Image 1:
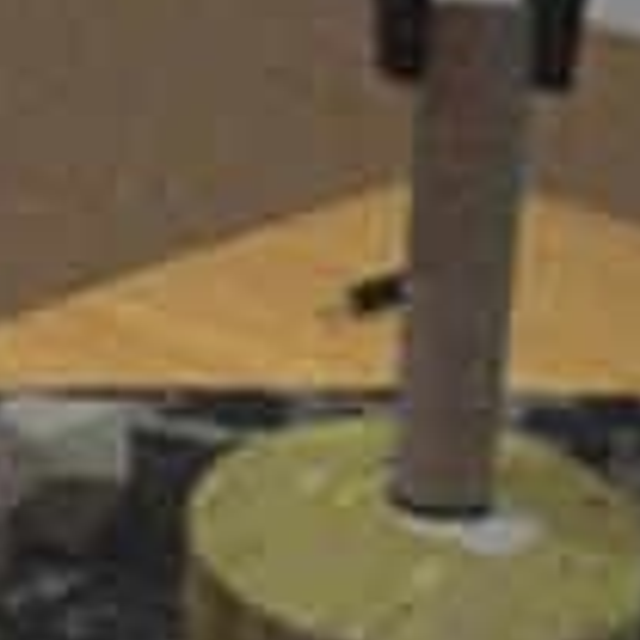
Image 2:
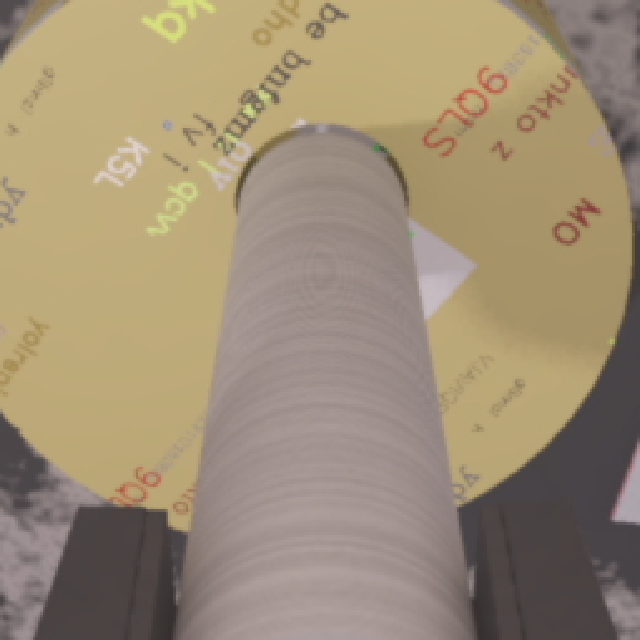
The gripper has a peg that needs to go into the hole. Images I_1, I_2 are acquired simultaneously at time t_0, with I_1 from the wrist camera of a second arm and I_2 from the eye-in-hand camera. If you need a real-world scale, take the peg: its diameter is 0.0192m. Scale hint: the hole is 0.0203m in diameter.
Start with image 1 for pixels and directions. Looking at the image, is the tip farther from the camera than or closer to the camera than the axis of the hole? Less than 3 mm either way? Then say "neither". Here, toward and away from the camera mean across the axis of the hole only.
neither
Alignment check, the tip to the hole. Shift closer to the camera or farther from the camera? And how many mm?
0.5 mm farther
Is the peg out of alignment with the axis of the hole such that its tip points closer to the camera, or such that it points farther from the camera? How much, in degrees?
7 degrees closer
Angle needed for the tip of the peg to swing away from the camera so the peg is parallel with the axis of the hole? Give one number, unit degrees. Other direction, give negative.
+7
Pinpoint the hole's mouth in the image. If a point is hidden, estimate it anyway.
(439, 494)
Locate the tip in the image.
(441, 489)
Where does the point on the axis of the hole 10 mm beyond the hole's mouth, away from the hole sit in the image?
(445, 446)
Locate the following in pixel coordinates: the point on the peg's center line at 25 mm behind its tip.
(452, 361)
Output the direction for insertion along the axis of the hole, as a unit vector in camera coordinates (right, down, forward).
[-0.02, 0.82, 0.58]
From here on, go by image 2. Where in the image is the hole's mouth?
(321, 203)
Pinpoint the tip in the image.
(322, 212)
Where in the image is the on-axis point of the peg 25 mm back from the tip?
(322, 300)
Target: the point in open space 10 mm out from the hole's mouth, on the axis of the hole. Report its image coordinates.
(322, 244)
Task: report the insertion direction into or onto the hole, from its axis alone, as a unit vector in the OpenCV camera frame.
[0.00, -0.46, 0.89]
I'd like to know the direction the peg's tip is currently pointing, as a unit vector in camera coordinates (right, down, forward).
[0.00, -0.35, 0.94]
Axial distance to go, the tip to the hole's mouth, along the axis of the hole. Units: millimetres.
1.3 mm
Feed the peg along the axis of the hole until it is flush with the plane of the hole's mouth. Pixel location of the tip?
(322, 207)
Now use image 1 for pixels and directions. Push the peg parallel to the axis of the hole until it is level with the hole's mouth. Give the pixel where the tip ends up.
(440, 495)
